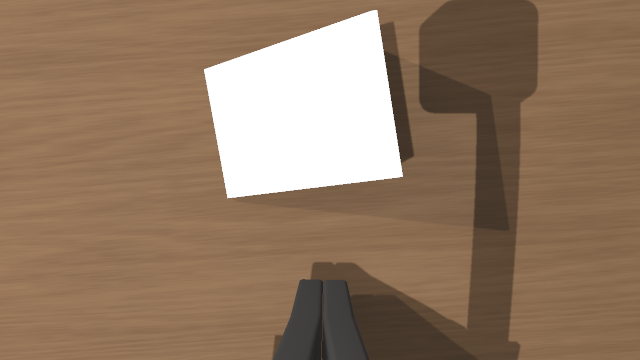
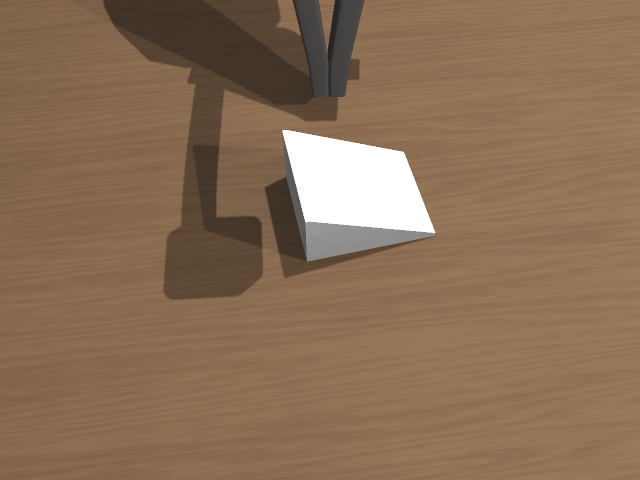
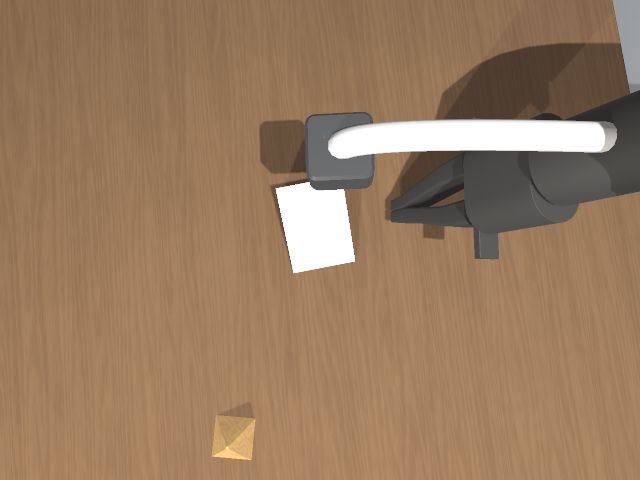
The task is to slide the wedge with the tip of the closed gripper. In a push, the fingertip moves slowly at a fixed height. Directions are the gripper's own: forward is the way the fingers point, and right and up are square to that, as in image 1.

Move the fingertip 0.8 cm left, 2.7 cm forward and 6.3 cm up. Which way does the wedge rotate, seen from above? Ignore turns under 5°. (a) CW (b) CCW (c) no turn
a

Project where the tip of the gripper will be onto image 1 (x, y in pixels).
(306, 133)

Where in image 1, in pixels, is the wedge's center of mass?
(318, 114)

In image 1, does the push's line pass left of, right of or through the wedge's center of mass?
Left of it
